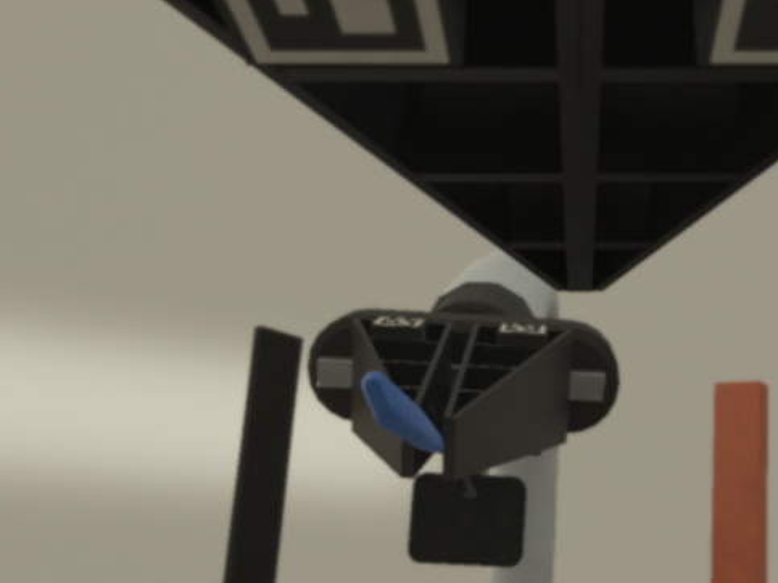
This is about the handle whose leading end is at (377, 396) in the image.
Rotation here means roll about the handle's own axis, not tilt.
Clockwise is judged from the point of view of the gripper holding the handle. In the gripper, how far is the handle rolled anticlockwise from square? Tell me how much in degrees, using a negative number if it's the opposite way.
-28
